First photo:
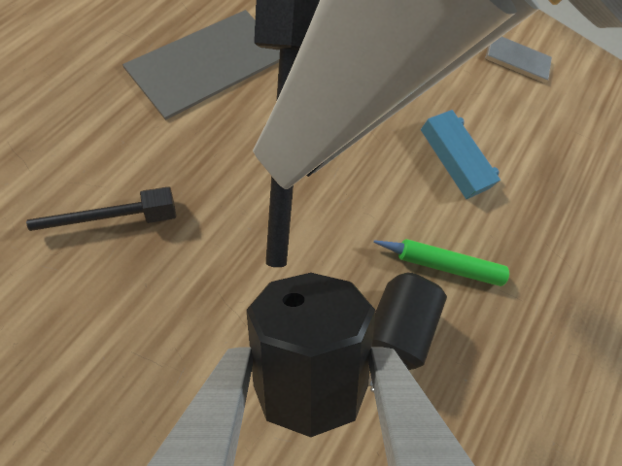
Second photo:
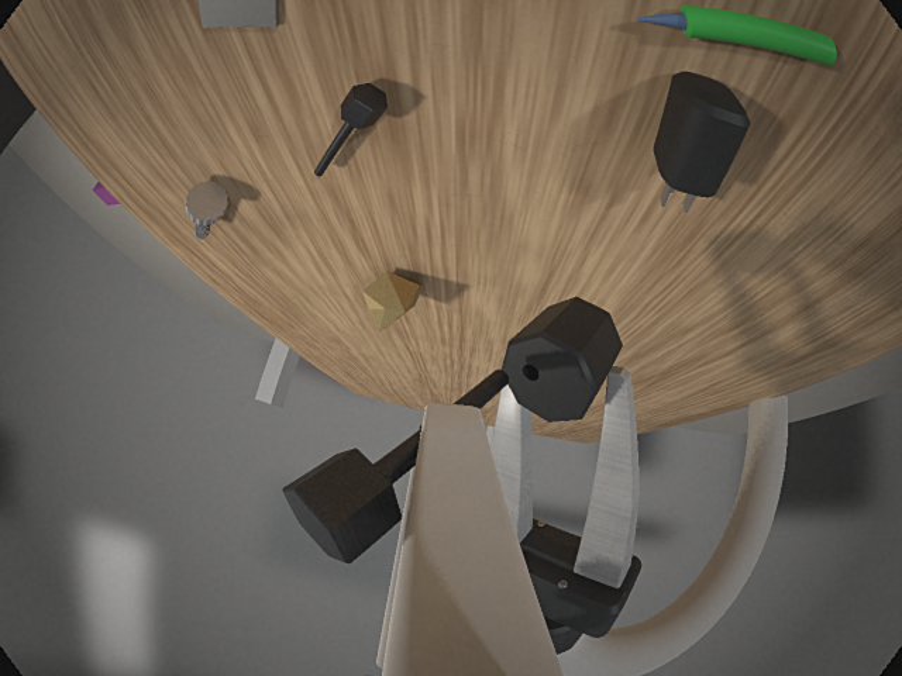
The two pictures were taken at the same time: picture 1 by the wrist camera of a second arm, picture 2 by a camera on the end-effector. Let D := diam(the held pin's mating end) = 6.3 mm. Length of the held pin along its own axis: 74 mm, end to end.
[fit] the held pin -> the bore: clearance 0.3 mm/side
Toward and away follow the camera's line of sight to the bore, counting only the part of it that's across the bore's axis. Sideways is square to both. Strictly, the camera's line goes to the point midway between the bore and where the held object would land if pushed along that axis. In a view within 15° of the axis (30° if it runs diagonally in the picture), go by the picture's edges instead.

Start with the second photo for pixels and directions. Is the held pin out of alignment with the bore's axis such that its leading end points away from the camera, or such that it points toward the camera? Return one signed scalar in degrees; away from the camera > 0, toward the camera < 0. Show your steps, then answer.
If it were straight, the held pin would be seen about 48° from end-on
It's seen about 38° from end-on
Its tail end leans 48 - 38 = 10° toward the camera, so its leading end points away from the camera
Answer: 10
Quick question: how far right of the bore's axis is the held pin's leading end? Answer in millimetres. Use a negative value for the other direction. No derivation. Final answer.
-6.1
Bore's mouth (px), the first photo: (293, 299)
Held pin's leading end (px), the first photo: (276, 263)
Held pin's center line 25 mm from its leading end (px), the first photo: (282, 180)
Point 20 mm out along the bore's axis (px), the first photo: (292, 242)
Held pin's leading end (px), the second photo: (500, 378)
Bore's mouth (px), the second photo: (530, 372)
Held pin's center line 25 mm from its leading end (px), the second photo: (457, 414)
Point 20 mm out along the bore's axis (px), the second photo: (499, 405)
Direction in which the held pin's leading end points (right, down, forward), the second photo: [0.58, -0.31, 0.75]
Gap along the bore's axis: 10.9 mm
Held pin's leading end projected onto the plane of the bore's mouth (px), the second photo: (517, 361)
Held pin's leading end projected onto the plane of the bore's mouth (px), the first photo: (277, 292)
